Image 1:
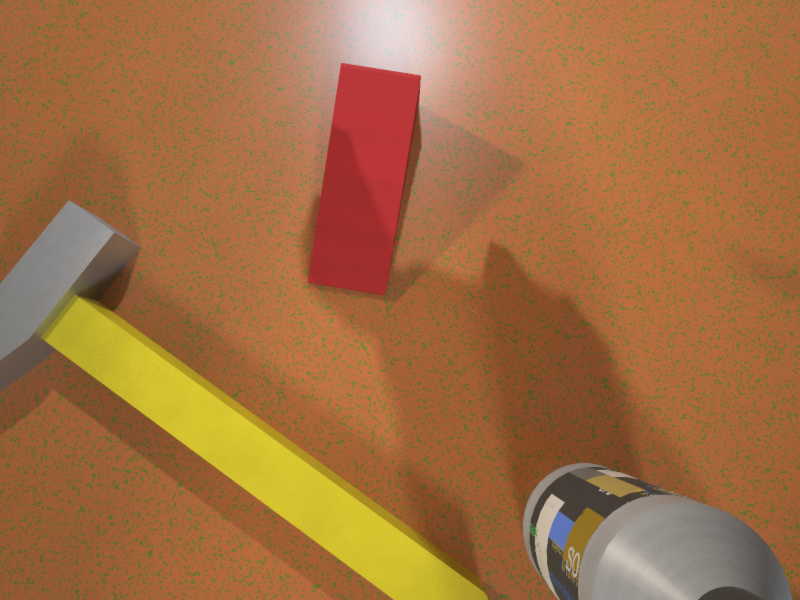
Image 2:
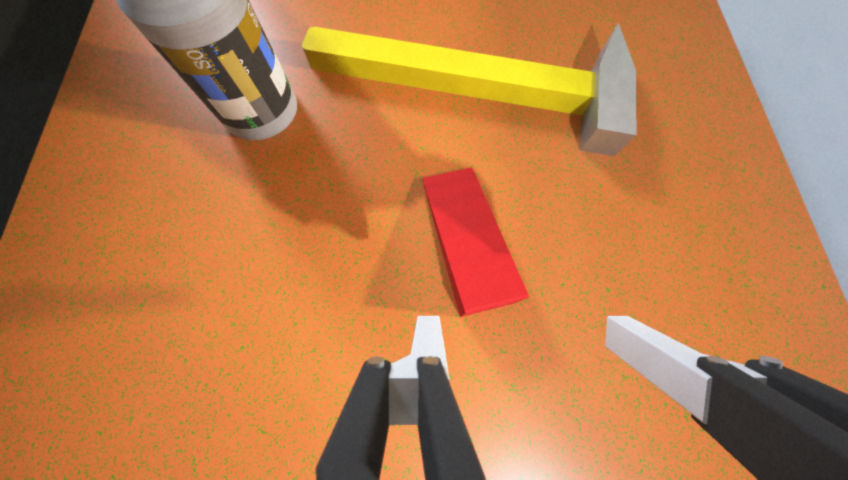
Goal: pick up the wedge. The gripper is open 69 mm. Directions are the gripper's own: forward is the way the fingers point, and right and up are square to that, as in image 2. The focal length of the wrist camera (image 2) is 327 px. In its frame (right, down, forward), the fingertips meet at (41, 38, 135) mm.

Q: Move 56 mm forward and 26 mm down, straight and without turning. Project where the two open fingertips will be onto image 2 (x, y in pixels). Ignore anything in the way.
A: (433, 336) and (549, 336)

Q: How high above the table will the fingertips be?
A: 40 mm

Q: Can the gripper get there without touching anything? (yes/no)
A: yes

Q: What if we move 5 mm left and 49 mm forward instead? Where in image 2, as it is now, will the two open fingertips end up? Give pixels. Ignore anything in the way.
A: (425, 296) and (547, 296)

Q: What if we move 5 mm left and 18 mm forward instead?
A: (426, 315) and (574, 315)
